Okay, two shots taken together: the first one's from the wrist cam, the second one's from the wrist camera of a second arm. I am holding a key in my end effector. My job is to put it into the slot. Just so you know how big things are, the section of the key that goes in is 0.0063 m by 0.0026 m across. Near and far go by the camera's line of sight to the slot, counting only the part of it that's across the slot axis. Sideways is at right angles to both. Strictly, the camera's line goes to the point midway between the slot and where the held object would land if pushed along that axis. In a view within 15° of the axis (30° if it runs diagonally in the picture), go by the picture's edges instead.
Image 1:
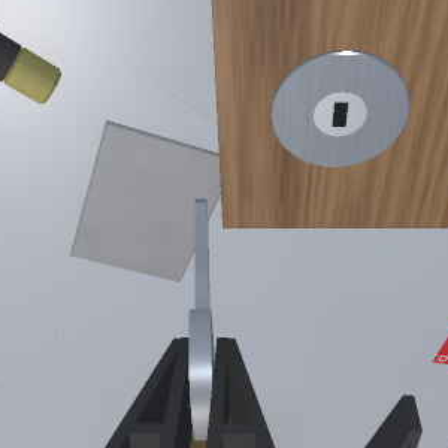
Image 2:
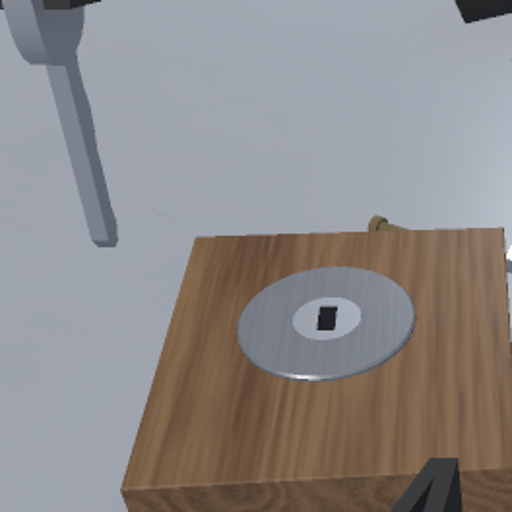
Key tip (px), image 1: (201, 201)
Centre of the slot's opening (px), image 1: (340, 114)
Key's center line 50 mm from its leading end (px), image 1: (203, 404)
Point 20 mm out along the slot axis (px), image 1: (347, 171)
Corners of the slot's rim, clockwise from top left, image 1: (334, 101), (348, 101), (345, 127), (331, 127)
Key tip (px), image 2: (108, 244)
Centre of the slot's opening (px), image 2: (327, 318)
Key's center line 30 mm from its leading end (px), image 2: (66, 75)
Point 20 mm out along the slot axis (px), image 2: (311, 229)
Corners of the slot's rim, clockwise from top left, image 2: (319, 306), (337, 305), (334, 330), (316, 330)
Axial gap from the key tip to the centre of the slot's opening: 22.7 mm
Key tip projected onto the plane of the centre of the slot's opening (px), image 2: (143, 347)
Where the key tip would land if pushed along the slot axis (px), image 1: (206, 136)
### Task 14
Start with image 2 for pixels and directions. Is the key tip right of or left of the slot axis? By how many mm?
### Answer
Left, 31.6 mm
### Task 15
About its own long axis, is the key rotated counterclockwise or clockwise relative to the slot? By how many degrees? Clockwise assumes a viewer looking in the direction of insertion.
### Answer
0 degrees
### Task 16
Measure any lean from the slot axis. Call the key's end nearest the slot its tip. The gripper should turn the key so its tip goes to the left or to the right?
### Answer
So the tip goes to the right.
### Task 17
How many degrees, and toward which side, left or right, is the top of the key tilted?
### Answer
4 degrees, right
